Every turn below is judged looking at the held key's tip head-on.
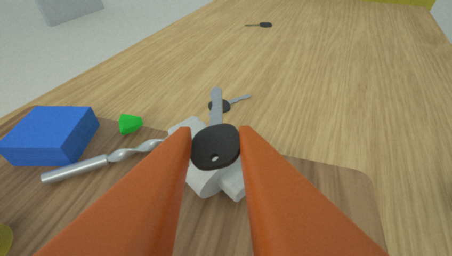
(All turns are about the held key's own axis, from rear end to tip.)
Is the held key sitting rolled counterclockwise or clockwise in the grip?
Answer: Clockwise

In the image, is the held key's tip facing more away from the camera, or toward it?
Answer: Away
